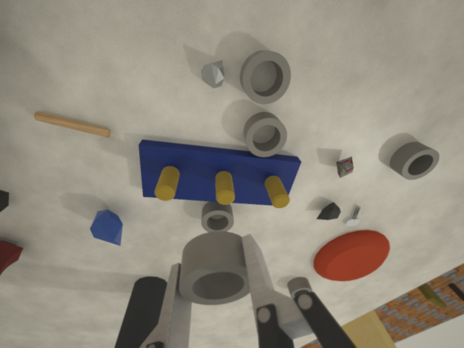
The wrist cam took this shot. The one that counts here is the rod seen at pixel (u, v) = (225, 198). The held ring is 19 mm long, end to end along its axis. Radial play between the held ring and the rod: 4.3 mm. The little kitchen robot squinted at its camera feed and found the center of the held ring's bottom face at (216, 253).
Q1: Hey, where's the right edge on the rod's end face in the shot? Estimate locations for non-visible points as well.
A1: (232, 198)
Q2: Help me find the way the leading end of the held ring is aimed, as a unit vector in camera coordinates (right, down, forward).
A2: [-0.12, -0.56, 0.82]
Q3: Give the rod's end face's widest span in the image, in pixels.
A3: 15 px
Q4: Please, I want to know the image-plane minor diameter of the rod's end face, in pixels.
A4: 11 px
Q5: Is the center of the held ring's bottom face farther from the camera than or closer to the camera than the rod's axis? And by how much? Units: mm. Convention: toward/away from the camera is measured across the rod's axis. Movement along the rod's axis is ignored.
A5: closer, 17.0 mm
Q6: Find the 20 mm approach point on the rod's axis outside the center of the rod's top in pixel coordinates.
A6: (227, 214)
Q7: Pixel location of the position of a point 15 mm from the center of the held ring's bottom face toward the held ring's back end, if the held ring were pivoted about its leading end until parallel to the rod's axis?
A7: (217, 278)
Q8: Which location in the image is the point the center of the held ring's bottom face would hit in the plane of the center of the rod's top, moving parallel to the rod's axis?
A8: (214, 184)
